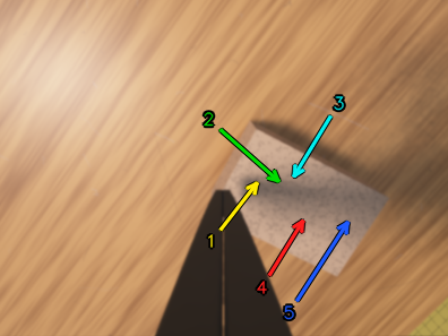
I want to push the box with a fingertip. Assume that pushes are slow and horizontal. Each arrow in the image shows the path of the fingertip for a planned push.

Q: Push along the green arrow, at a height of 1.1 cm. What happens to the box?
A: It slides along with almost no turn.
